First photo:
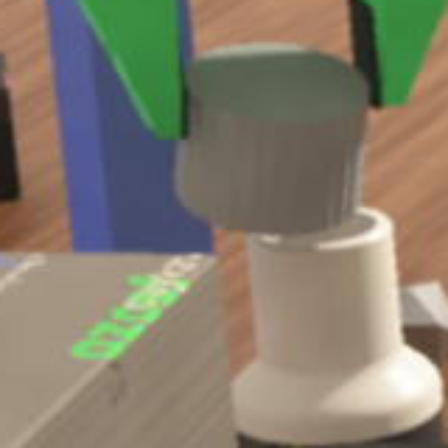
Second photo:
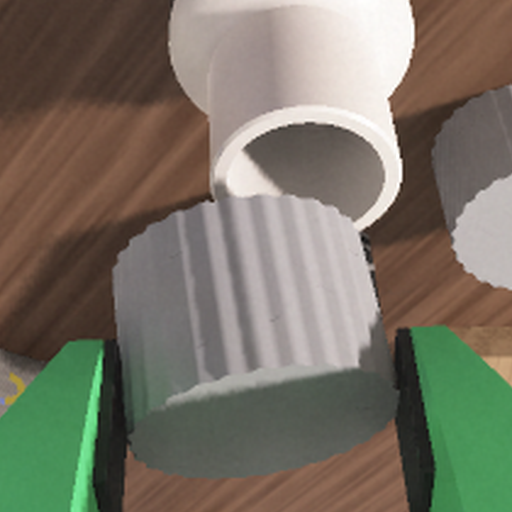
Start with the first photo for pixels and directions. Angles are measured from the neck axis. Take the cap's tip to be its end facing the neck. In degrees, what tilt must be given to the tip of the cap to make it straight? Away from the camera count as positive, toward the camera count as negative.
-10.7°
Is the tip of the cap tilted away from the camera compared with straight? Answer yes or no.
yes
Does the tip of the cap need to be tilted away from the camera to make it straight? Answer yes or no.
no
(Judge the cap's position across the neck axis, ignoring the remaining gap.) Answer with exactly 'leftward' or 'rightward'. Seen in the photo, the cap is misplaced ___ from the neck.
leftward
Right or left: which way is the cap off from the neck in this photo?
It's off to the left.
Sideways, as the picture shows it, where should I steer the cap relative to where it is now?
Further right
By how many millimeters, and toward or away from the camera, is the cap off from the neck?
6.2 mm toward the camera.
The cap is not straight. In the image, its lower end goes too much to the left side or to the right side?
left
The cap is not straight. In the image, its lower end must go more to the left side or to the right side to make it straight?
right
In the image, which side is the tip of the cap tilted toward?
Left
